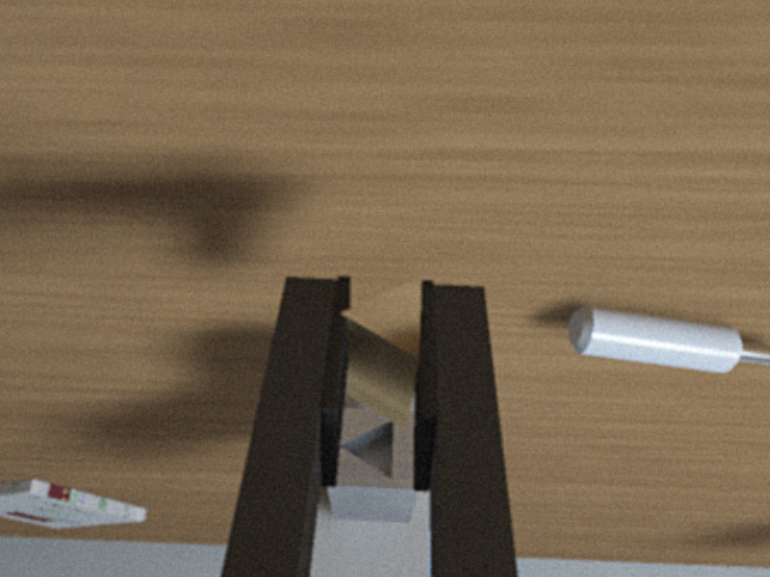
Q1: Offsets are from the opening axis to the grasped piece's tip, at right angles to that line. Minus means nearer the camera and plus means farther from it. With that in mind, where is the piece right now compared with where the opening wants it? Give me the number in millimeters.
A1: -0.7 mm
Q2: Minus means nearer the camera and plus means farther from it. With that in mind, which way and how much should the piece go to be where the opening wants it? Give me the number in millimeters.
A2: +0.7 mm
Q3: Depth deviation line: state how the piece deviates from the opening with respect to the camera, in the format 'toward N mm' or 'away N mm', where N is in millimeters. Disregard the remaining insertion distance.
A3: toward 0.7 mm
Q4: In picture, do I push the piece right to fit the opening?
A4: No
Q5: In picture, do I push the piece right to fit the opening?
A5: No
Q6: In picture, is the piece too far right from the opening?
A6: Yes
